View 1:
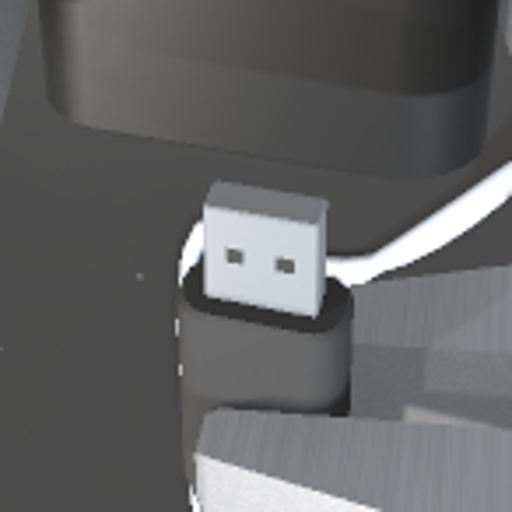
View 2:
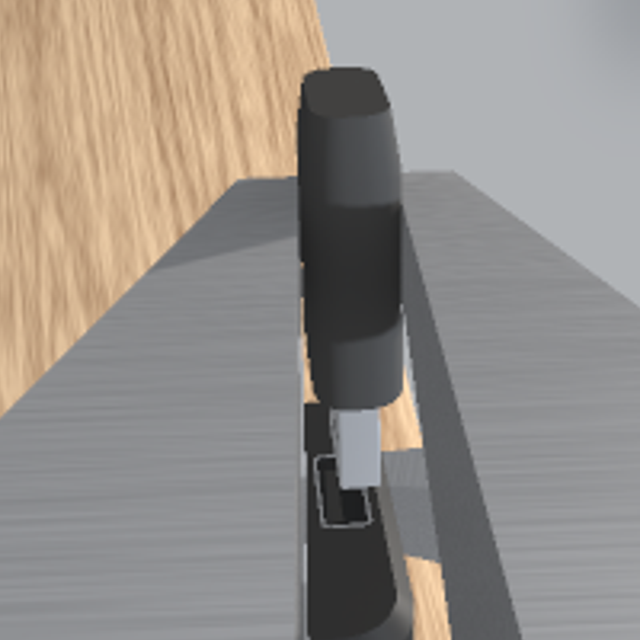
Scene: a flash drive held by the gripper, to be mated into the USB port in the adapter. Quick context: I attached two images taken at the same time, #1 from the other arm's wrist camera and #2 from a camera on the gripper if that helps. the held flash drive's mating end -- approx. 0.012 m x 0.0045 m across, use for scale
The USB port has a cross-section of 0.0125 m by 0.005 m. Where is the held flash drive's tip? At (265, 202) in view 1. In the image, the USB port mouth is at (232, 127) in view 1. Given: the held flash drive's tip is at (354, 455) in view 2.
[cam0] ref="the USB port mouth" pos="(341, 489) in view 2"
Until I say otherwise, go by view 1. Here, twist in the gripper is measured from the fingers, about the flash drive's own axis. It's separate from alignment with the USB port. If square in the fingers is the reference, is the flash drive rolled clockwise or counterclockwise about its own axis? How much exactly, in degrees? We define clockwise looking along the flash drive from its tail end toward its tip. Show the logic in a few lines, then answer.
Across its tip, its midline runs from (208, 192) to (323, 212)
Square in the fingers, that would run from (207, 194) to (324, 209)
So it's rolled about 4° counterclockwise
Final answer: Counterclockwise, 4 deg

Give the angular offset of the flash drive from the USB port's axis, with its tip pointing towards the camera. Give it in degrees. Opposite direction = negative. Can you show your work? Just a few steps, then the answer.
Tip at (265, 202)
20 mm back along its center line: (265, 349)
If it were straight, that would be at (265, 349)
The difference has a component of 0.1 px towards the camera
At about 7.12 px/mm, that's 0.1 / 7.12 = 0.0 mm
Its tail end leans asin(0.0 / 20) = 0° that way
Final answer: 0

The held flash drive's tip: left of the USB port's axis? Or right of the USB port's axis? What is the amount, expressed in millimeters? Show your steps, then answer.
Tip at (265, 202), USB port at (232, 127)
Gap along the axis ≈ 7.6 mm
Pushed straight in, it lands at (265, 141)
Its miss has a component of 33.2 px right
Scale that way ≈ 10.02 px/mm
Offset = 33.2 / 10.02 = 3.3 mm
Final answer: Right, 3.3 mm

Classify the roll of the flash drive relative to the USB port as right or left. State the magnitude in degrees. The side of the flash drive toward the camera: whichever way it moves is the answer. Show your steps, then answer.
Across its tip, its midline runs from (208, 192) to (323, 212)
Matched to the USB port, that would run from (208, 192) to (323, 212)
So it's rolled about 0°
Final answer: 0 deg

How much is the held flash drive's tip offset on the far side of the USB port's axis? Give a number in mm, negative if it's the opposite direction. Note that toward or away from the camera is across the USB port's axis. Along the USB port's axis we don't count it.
-2.3

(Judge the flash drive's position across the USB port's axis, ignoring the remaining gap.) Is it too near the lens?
Yes

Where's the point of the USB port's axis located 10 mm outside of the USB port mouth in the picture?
(233, 206)

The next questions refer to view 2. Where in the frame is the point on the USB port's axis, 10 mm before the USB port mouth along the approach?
(339, 418)

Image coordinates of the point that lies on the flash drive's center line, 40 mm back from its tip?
(345, 127)

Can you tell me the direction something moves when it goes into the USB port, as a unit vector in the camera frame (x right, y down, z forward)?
[0.04, 0.93, 0.37]

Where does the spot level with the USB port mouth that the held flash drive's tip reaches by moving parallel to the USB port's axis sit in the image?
(356, 509)
